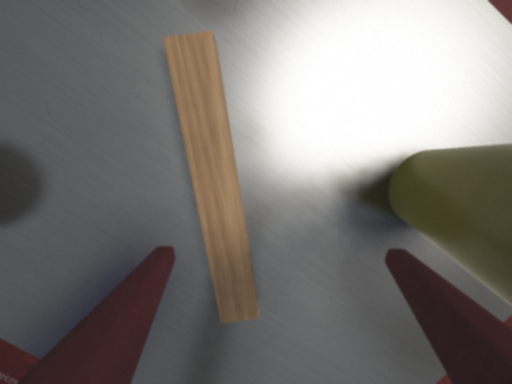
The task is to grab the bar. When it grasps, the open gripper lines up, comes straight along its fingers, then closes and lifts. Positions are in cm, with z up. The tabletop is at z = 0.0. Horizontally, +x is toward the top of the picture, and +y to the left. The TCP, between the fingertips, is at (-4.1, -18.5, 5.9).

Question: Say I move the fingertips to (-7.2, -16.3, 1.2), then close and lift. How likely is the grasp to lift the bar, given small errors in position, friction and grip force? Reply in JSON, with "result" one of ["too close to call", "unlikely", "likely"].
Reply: {"result": "too close to call"}

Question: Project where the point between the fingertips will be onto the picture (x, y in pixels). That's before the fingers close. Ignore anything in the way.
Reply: (233, 265)

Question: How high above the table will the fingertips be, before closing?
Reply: 1.2 cm
